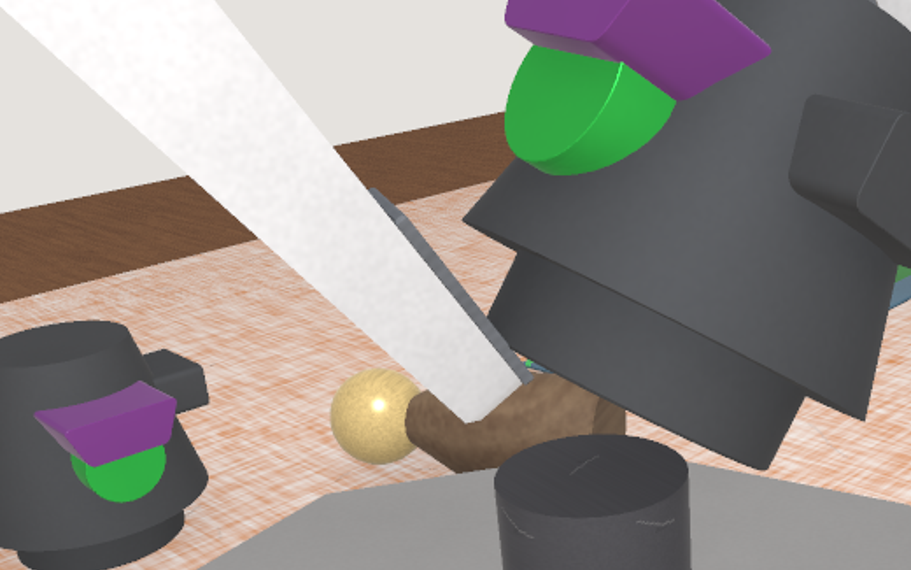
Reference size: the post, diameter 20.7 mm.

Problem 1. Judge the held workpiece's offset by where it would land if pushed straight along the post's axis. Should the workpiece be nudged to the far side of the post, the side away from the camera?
Yes
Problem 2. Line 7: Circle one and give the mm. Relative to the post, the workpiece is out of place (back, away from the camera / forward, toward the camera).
Forward, toward the camera, 2.5 mm
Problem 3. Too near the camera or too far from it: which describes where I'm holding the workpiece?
Too near the camera.
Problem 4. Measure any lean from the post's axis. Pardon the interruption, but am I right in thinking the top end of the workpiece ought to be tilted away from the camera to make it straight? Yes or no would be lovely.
No
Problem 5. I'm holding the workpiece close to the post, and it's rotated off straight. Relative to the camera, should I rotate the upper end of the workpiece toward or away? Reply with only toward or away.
toward
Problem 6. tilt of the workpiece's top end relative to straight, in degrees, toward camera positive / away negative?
-18.1°
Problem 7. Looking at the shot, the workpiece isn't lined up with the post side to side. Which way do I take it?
Left
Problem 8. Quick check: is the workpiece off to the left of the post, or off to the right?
It's off to the right.
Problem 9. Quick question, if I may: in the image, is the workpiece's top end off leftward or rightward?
It is off 29.8° rightward.
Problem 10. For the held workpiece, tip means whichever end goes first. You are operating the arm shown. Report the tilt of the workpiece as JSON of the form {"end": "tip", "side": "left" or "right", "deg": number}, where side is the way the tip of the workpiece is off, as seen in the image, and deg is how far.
{"end": "tip", "side": "left", "deg": 29.8}
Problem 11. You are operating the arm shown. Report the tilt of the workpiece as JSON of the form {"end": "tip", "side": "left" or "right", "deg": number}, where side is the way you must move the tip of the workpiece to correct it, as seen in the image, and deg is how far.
{"end": "tip", "side": "right", "deg": 29.8}
